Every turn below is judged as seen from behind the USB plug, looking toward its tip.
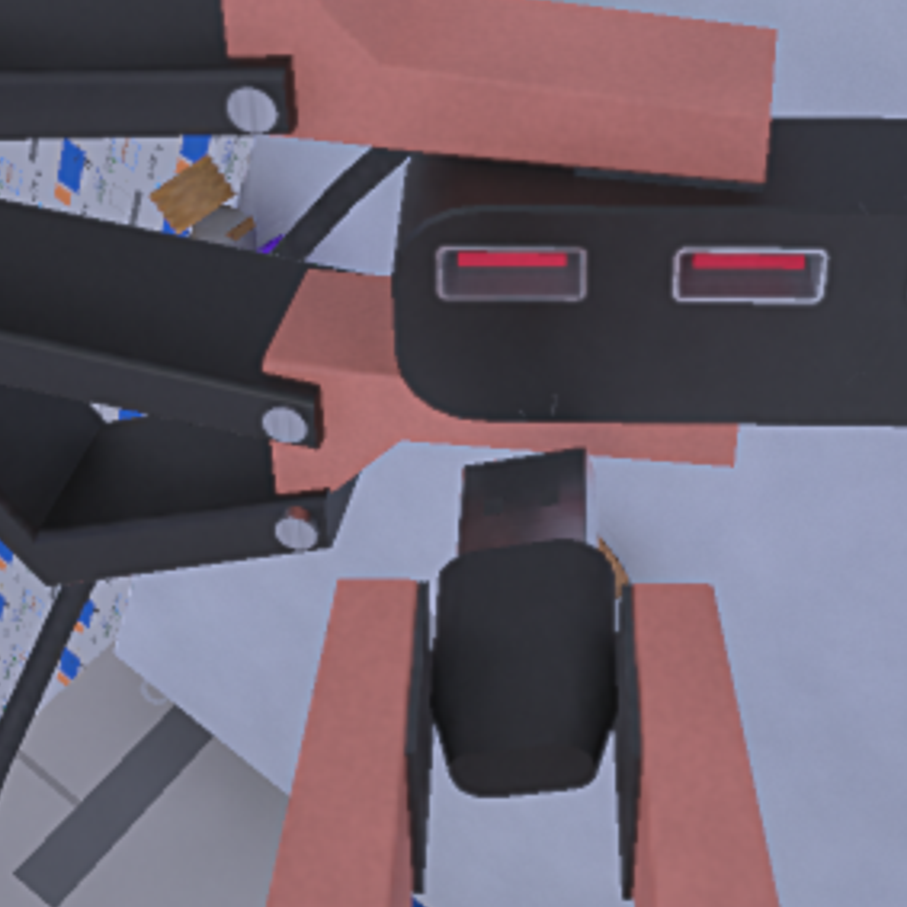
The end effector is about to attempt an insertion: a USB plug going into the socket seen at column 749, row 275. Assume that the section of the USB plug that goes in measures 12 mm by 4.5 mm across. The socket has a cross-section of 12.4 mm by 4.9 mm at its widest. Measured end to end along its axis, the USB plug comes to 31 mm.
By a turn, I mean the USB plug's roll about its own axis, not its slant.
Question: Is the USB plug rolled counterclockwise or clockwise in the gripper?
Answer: counterclockwise
